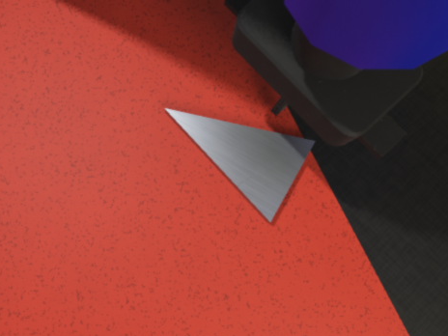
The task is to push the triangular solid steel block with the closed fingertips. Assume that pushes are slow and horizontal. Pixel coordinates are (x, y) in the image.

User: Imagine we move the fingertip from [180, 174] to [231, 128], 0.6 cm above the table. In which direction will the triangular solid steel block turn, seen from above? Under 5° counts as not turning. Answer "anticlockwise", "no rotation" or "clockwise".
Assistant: clockwise
